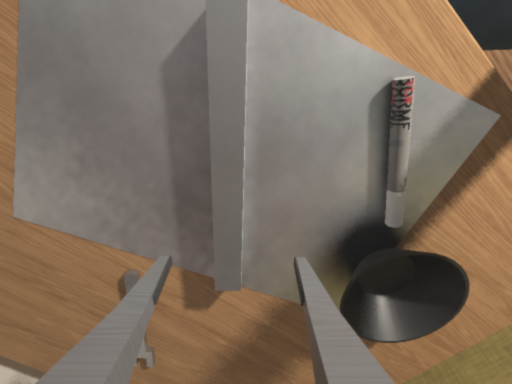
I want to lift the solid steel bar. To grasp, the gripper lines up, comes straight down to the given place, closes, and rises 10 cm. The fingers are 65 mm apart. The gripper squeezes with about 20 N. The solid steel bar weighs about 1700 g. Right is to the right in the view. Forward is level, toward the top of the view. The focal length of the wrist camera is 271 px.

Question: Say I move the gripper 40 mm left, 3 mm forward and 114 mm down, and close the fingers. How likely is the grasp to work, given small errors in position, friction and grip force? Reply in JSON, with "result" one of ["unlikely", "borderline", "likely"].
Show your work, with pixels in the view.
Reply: Open fingertips: (161, 172) and (233, 173)
Their height above the table: 16 mm
Way in: a finger hits the solid steel bar at (233, 176).
Answer: {"result": "unlikely"}
